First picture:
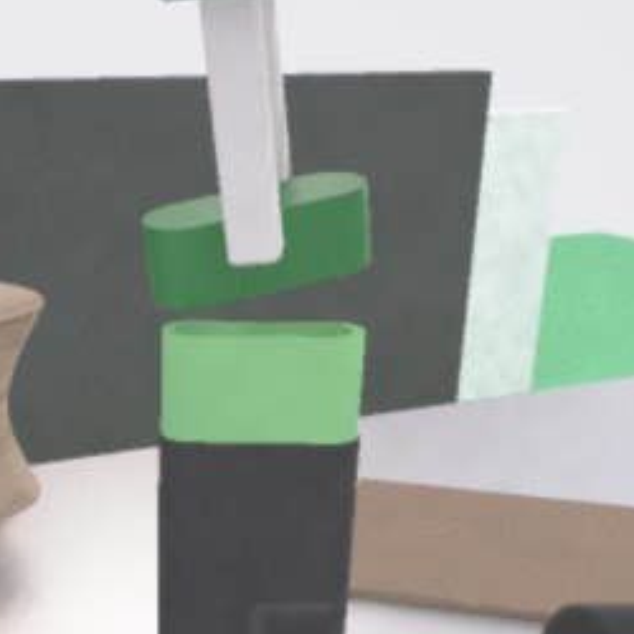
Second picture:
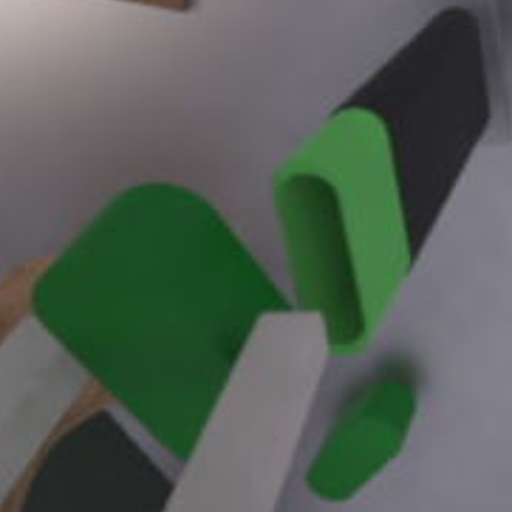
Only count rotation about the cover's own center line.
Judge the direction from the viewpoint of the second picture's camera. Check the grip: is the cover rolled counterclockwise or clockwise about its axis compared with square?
Counterclockwise

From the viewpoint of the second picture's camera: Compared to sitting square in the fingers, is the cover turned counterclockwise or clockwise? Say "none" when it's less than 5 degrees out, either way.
Counterclockwise

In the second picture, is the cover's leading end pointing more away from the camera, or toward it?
Away
